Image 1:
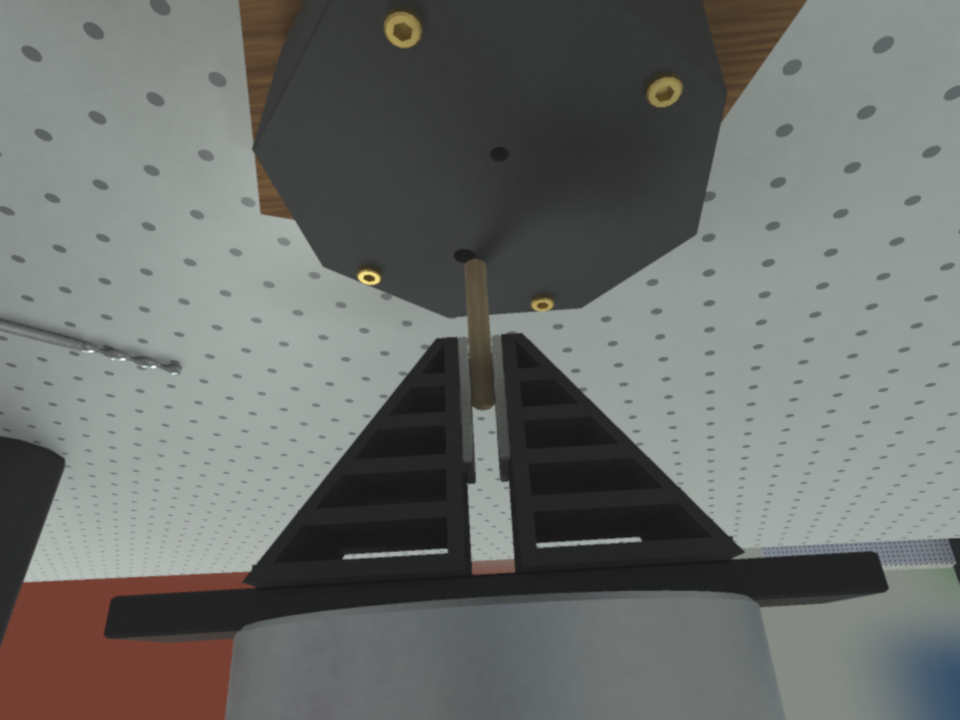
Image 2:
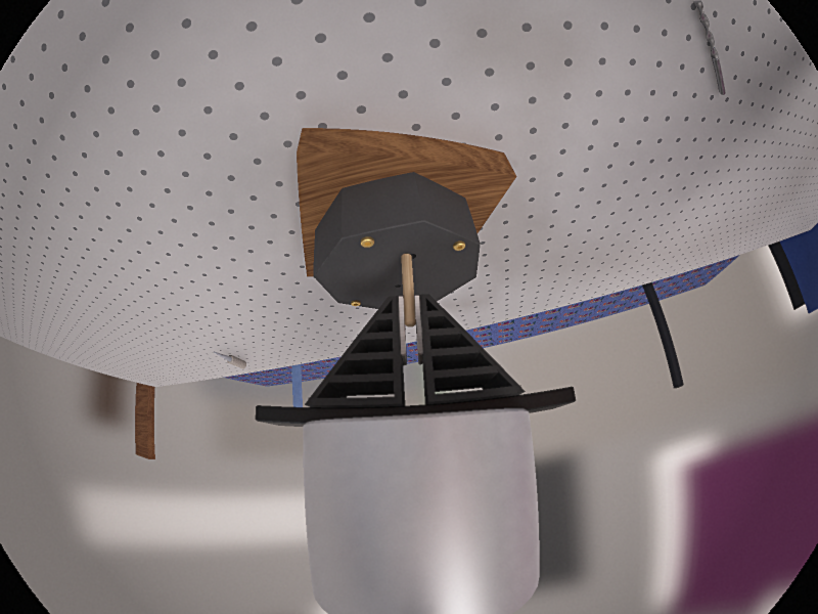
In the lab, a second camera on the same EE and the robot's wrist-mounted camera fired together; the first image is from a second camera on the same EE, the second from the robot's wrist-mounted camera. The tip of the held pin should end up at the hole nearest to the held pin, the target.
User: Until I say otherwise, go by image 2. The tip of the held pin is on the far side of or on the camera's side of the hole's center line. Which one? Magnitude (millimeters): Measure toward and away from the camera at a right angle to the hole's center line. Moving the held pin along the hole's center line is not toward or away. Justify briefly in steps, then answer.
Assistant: Image 2: tip at (406,255), hole at (411,256)
Image 1: tip at (474,262), hole at (464,256)
Let g be the gap along the axis, d the offset away from image 2's camera, and s the offset to the right in image 2
s ≈ -2.0 mm
In image 2 it looks -0.8 mm out along the axis: 0.84 g + 0.54 d = -0.8
In image 1 it looks 1.3 mm out along the axis: 0.77 g - 0.63 d + 0.09 s = 1.3
Solving: g = 0.3 mm, d = -2.0 mm
Final answer: 2.0 mm to the camera's side
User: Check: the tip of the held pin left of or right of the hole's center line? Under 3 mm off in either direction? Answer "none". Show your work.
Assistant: Tip at (406,255), hole at (411,256)
Gap along the axis ≈ 0.3 mm
Pushed straight in, it lands at (406,254)
Its miss has a component of 4.5 px left
Scale that way ≈ 2.22 px/mm
Offset = 4.5 / 2.22 = 2.0 mm
Final answer: none
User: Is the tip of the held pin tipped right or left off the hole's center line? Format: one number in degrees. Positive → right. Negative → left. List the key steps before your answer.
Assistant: Tip at (406,255)
30 mm back along its center line: (409,316)
If it were straight, that would be at (415,317)
The difference has a component of 5.2 px left
At about 2.49 px/mm, that's 5.2 / 2.49 = 2.1 mm
Its tail end leans asin(2.1 / 30) = 4° that way, so its tip points right
Final answer: +4
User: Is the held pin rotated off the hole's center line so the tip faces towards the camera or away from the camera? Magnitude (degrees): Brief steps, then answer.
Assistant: If it were straight, the held pin would be seen about 57° from end-on
It's seen about 54° from end-on
Its tail end leans 57 - 54 = 3° towards the camera, so its tip points away from the camera
Final answer: 3° away
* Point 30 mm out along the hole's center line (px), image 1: (459,379)
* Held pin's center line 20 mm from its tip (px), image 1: (479,343)
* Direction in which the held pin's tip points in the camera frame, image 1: [-0.05, -0.89, 0.44]
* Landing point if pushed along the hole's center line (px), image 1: (475,261)
